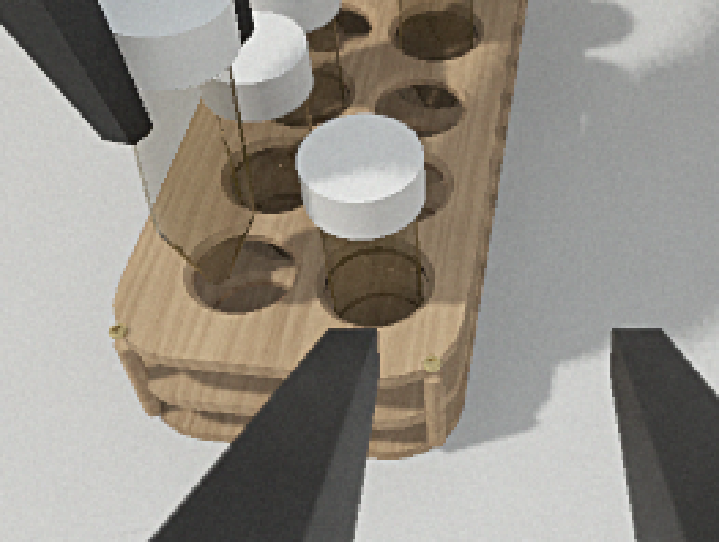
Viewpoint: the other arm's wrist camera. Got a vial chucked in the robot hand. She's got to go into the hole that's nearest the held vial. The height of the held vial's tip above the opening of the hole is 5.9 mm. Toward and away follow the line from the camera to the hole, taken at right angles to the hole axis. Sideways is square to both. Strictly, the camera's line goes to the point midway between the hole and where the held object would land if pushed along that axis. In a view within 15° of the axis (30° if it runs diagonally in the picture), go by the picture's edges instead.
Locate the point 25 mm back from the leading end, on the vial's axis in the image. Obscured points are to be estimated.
(201, 201)

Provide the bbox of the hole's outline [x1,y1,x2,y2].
[191, 229, 294, 308]

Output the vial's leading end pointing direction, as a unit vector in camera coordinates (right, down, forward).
[-0.05, 0.67, 0.74]

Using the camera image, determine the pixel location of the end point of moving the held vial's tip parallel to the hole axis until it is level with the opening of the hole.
(222, 290)

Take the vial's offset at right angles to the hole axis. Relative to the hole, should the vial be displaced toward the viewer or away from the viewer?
Away from the viewer

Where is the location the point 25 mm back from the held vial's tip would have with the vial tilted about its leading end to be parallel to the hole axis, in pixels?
(196, 206)

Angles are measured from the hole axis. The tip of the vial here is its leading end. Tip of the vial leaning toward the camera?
Yes

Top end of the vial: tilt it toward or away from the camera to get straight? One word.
toward

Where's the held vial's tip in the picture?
(217, 275)

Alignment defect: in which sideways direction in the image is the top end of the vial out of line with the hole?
Right

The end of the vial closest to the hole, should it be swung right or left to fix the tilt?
It should be swung right.
